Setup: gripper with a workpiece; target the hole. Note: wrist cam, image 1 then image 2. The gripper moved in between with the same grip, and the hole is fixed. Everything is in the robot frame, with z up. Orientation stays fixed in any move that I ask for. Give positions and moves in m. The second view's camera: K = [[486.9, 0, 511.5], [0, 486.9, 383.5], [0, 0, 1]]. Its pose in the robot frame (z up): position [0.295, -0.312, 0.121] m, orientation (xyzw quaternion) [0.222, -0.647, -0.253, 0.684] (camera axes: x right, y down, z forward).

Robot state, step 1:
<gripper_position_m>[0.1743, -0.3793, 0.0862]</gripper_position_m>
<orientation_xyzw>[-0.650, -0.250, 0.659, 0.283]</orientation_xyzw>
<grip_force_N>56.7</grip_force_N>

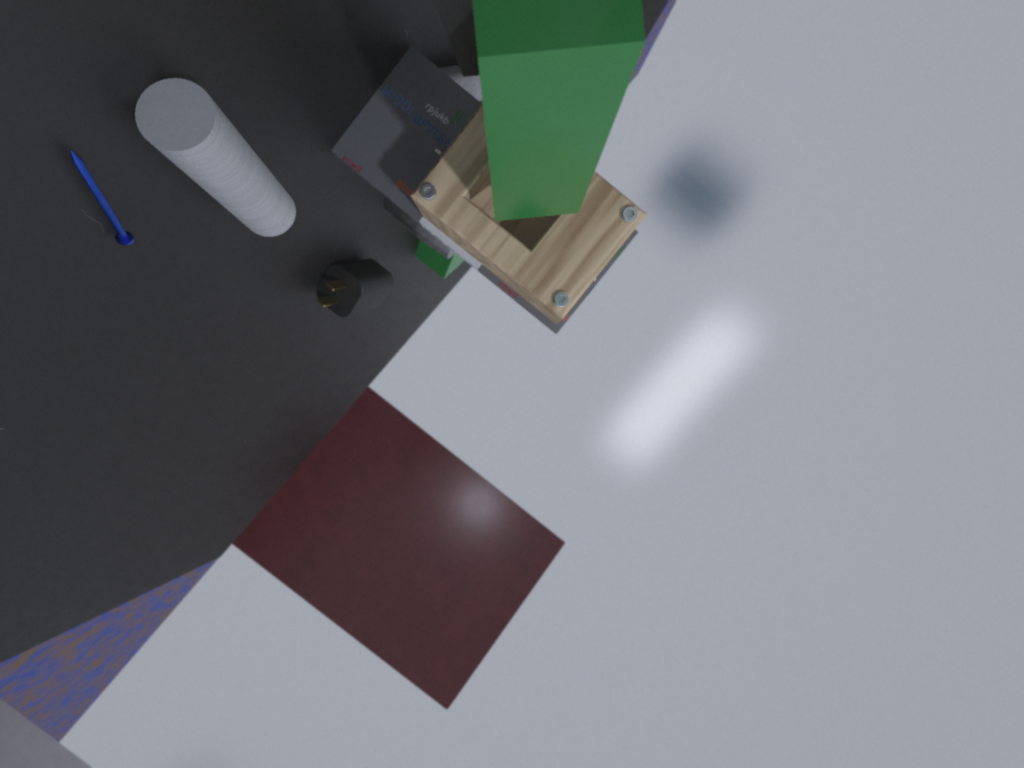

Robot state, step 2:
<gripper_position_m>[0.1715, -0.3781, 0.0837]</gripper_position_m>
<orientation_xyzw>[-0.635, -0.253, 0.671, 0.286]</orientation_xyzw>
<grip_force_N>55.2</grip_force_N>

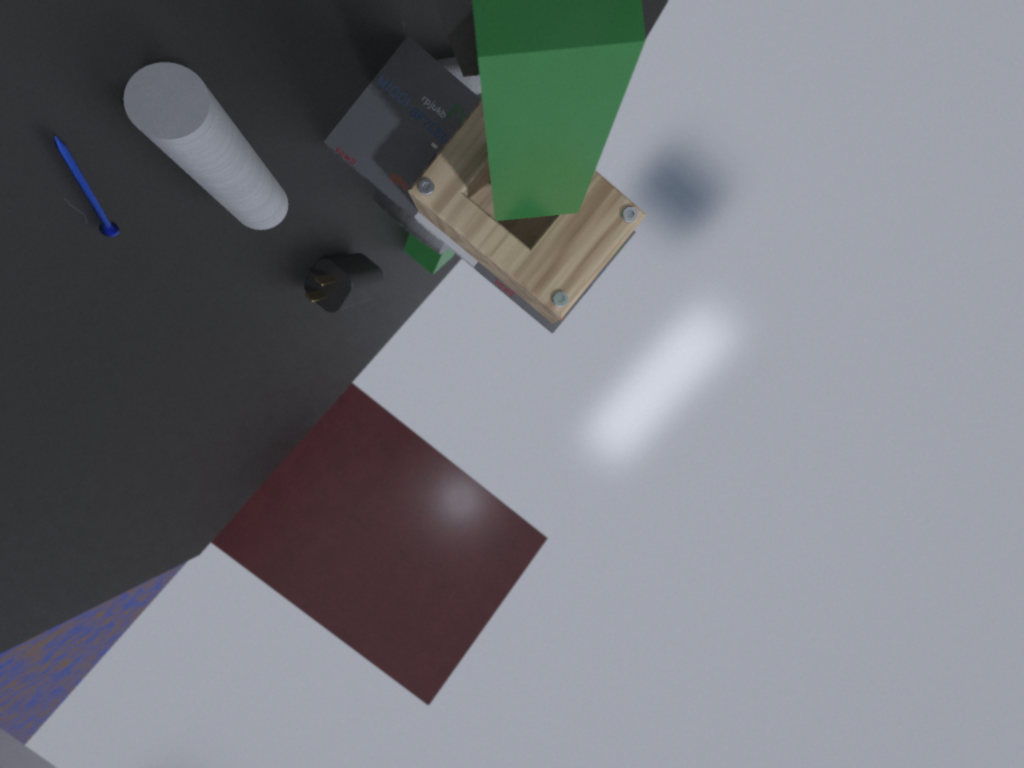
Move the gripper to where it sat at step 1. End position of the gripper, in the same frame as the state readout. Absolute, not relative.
[0.1743, -0.3793, 0.0862]
